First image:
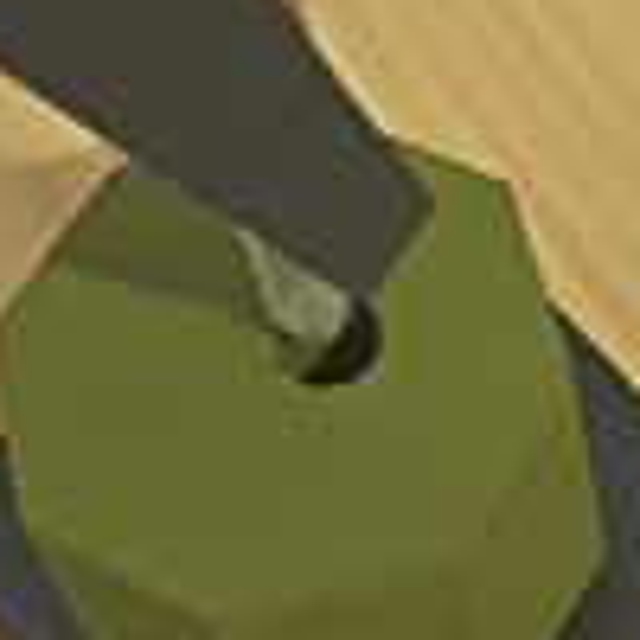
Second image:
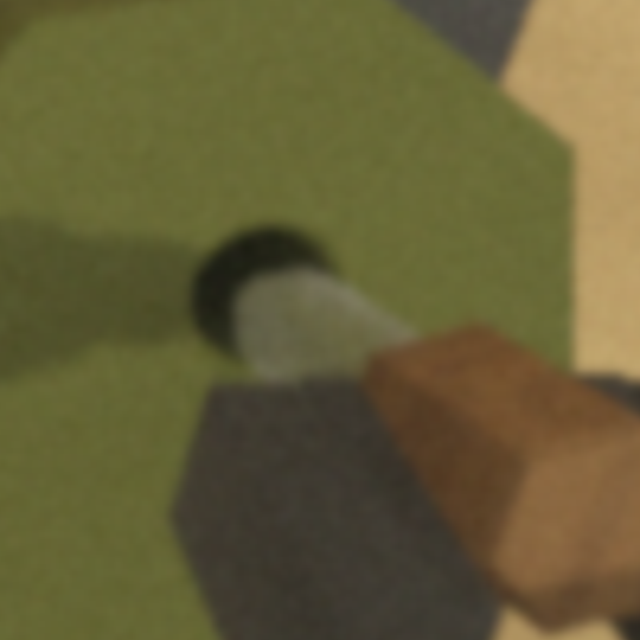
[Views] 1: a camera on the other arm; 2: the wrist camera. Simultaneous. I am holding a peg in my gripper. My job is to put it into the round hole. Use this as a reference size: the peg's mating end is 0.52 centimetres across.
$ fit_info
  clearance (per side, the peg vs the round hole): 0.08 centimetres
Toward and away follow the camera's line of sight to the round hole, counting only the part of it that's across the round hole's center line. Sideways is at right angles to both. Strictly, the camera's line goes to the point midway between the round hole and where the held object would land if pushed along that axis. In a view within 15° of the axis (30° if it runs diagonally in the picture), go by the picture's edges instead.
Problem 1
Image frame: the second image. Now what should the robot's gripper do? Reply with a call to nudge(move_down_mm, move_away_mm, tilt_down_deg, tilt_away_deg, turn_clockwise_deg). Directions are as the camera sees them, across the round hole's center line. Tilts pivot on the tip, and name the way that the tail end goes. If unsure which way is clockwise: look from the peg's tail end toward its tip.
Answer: nudge(-0.3, 0.3, 0, 0, 0)
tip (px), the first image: (318, 324)
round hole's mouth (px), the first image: (327, 338)
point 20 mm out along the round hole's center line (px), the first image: (266, 145)
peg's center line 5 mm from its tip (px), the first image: (303, 279)
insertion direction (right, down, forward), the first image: [0.08, 0.57, 0.82]
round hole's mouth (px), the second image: (262, 296)
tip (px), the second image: (264, 305)
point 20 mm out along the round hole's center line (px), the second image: (474, 439)
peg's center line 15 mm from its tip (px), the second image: (420, 411)
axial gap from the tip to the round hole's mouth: 1.2 mm
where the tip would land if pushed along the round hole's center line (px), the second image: (253, 297)
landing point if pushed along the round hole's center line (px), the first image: (321, 335)
